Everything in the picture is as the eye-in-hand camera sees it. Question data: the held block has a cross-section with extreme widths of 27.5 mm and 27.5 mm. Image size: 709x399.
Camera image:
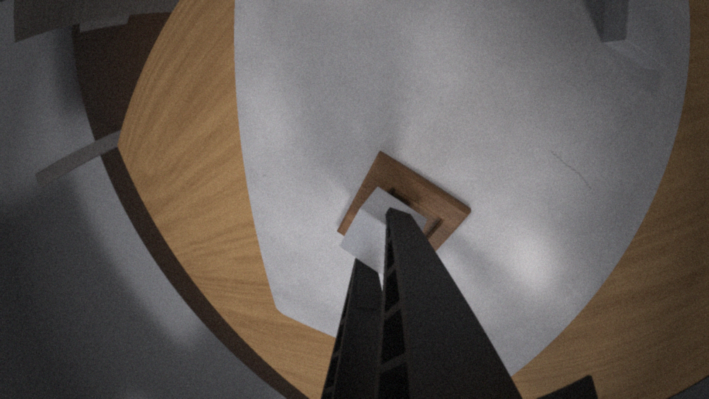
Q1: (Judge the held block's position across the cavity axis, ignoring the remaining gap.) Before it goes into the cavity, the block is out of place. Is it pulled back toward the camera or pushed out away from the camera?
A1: Pulled back
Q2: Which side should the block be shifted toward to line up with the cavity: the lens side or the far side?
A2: the far side
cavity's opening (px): (403, 224)
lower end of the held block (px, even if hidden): (389, 221)
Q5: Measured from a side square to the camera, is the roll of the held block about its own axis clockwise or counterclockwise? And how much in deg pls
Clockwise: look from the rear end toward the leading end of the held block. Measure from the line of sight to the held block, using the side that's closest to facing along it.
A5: 3 degrees clockwise
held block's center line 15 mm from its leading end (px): (378, 239)
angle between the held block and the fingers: 26 degrees
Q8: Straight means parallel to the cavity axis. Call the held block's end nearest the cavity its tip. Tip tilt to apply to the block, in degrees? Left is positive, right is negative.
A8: +3°
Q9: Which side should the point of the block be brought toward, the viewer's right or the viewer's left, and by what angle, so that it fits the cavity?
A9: The viewer's left, 3°
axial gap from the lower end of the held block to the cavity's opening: 6 mm
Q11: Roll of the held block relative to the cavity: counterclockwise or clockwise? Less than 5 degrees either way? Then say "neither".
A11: neither
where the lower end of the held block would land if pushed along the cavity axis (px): (392, 215)
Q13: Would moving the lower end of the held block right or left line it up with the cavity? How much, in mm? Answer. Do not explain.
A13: 7 mm right
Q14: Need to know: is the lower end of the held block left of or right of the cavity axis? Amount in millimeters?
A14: 7 mm left
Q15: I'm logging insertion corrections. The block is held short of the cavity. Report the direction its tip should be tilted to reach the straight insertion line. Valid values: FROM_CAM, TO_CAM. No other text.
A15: FROM_CAM
